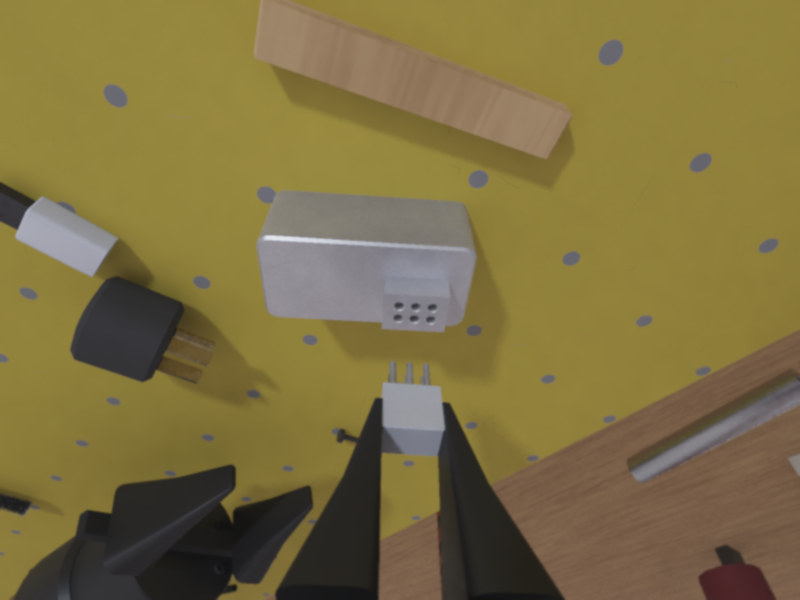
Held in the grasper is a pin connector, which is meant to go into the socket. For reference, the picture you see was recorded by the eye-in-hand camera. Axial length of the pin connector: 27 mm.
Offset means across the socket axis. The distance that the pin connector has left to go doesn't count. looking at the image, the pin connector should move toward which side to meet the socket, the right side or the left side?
the right side
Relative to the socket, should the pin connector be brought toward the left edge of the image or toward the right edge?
It should be brought toward the right edge.
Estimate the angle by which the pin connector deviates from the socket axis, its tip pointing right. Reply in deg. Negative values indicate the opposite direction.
-1
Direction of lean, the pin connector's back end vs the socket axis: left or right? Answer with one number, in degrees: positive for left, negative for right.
-1
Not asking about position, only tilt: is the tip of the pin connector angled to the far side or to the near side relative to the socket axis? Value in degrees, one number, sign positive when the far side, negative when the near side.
6
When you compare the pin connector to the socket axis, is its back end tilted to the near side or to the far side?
near side
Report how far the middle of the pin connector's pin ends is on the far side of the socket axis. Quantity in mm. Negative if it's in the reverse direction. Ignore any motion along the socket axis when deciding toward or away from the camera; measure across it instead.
14.1
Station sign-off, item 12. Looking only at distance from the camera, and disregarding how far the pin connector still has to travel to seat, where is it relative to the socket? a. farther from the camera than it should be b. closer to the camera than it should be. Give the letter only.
a
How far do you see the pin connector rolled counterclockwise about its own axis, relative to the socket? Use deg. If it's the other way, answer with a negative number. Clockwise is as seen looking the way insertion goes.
-2
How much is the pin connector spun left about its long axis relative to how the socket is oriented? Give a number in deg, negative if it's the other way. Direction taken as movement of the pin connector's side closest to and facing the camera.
-2
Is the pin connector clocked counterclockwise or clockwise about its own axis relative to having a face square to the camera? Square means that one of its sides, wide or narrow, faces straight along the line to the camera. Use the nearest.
clockwise
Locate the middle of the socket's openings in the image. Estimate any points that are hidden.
(415, 313)
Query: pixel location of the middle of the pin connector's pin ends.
(408, 370)
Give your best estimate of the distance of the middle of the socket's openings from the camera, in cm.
14.7 cm
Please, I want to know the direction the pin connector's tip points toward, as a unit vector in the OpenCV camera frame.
[-0.01, -0.58, 0.81]
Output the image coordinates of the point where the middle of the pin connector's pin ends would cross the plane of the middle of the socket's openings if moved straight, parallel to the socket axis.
(408, 345)
